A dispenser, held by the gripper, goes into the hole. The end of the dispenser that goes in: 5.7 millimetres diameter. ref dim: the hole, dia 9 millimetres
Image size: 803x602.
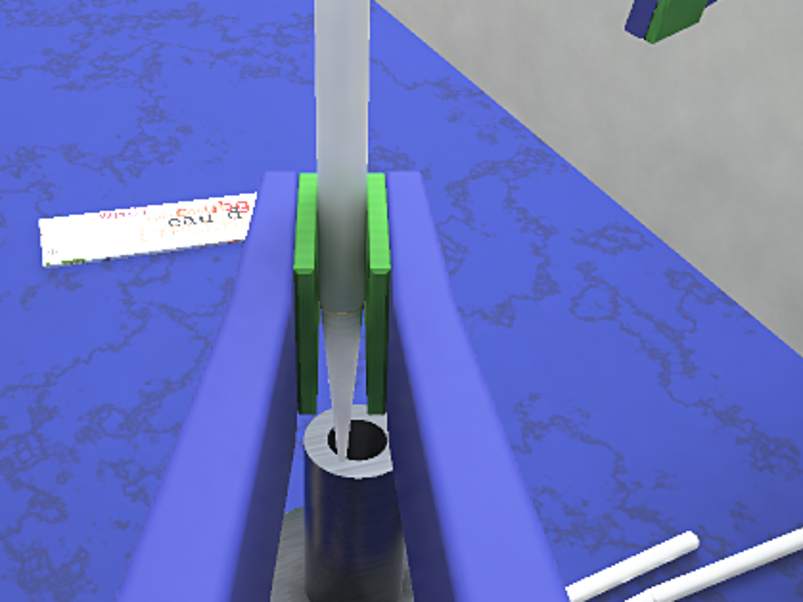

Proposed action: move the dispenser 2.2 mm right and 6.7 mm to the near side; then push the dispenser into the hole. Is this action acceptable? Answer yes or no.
No. That move goes the wrong way. Swing the dispenser's back end 6 degrees to the far side, pivoting on its leading end. Shift the dispenser 2.2 mm right and 6.7 mm to the far side. Then push it straight in.
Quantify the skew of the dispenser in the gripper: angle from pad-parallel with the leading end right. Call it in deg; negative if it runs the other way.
0
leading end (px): x=342, y=458
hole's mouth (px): x=357, y=439
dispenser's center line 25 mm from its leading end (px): x=342, y=325
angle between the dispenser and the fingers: 90 degrees
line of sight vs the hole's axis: 48 degrees
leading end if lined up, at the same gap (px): x=357, y=427
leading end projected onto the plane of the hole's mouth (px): x=341, y=471
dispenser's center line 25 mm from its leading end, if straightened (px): x=345, y=313
